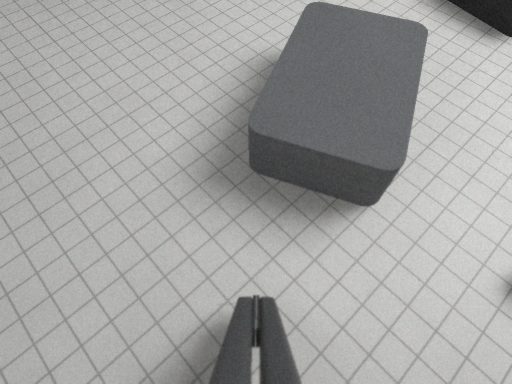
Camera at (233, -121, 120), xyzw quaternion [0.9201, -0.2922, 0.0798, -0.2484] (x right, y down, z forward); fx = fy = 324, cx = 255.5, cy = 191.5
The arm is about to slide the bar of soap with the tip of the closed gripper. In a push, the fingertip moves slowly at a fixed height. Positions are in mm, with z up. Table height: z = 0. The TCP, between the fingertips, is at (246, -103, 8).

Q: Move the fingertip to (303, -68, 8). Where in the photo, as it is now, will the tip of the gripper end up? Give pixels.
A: (316, 155)

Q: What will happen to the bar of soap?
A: It slides along with almost no turn.

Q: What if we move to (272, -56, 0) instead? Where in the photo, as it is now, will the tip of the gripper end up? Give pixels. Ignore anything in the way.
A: (243, 180)
